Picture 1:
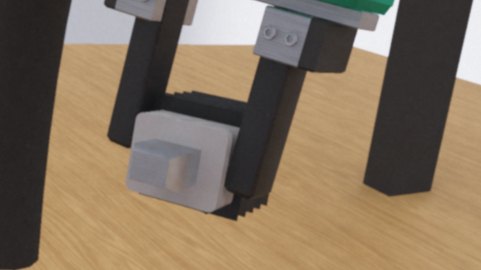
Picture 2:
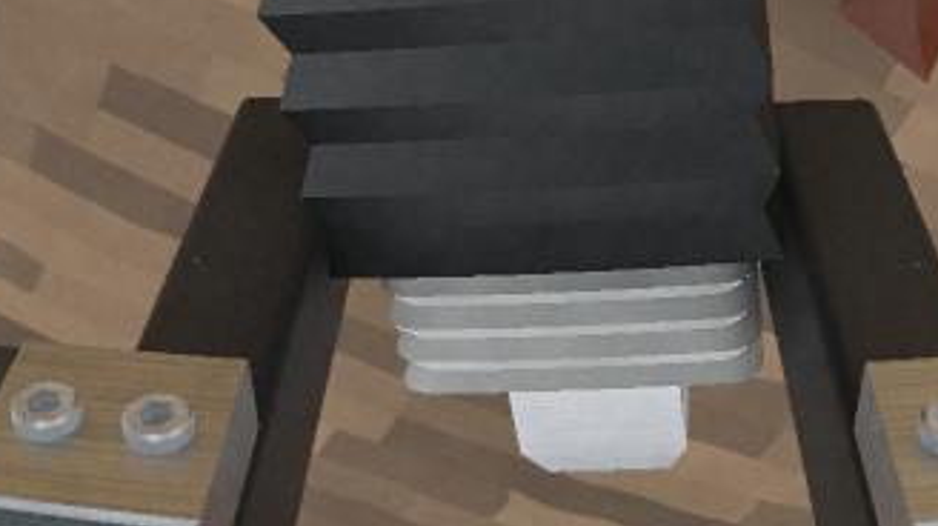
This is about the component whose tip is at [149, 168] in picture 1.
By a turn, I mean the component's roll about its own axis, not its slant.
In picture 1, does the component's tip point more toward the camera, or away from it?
Toward

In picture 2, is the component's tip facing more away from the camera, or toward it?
Away

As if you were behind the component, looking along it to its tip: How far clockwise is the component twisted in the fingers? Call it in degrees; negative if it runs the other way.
5.8

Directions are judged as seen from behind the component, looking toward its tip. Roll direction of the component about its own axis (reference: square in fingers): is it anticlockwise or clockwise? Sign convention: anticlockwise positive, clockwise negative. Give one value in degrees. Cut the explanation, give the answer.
-5.8

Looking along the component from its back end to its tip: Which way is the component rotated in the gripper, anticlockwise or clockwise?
Clockwise
